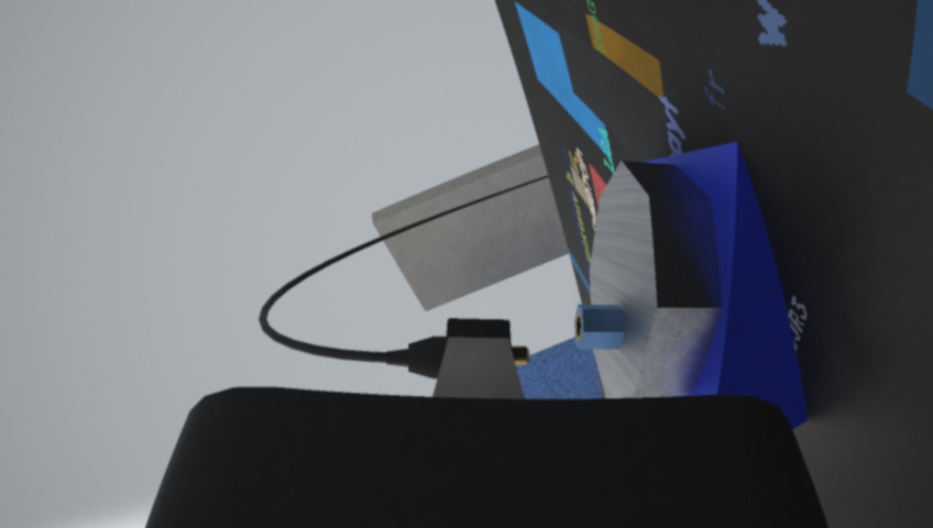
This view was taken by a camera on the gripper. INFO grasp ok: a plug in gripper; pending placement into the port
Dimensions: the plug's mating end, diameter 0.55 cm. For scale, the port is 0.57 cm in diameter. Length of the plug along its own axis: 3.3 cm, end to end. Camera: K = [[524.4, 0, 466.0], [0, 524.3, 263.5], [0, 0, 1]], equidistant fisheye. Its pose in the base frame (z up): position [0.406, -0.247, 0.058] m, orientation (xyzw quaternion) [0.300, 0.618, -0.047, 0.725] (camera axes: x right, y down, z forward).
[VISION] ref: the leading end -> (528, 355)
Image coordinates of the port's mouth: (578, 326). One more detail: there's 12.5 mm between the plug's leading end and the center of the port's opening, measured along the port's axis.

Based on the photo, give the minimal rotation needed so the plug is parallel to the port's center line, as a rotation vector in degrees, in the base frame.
[4, 4, 3]
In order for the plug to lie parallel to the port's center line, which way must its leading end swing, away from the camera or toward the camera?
Toward
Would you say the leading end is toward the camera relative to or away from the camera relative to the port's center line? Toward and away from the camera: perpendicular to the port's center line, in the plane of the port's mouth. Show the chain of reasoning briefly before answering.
Leading end at (528, 355), port at (578, 326)
Gap along the axis ≈ 12.5 mm
Pushed straight in, it lands at (572, 355)
Its miss has a component of 6.0 px away from the camera
Scale that way ≈ 0.72 px/mm
Offset = 6.0 / 0.72 = 8.3 mm
Answer: Away
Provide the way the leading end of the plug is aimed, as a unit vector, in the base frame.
[0.32, 0.25, -0.91]
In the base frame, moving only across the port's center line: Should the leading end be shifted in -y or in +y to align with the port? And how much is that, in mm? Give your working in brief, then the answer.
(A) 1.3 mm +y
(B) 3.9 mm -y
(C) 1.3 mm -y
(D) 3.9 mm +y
Move down in the image ≈ -8.1 mm, along [0.30, 0.87, 0.39]
Move away from the camera ≈ -8.4 mm, along [0.92, -0.37, 0.10]
y: -8.1 × 0.87 + -8.4 × -0.37 = -3.9 mm
Answer: B
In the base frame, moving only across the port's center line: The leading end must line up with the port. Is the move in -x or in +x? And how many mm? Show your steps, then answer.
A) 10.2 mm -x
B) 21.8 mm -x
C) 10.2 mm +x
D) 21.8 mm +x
Move down in the image ≈ -8.1 mm, along [0.30, 0.87, 0.39]
Move away from the camera ≈ -8.4 mm, along [0.92, -0.37, 0.10]
x: -8.1 × 0.3 + -8.4 × 0.92 = -10.2 mm
Answer: A
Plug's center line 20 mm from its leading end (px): (457, 357)
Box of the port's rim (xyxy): [576, 315, 580, 337]
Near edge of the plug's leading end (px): (529, 355)
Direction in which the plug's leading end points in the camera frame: [0.99, 0.00, 0.10]
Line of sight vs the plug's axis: 78°
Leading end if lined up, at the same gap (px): (532, 325)
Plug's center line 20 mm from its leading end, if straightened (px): (456, 353)
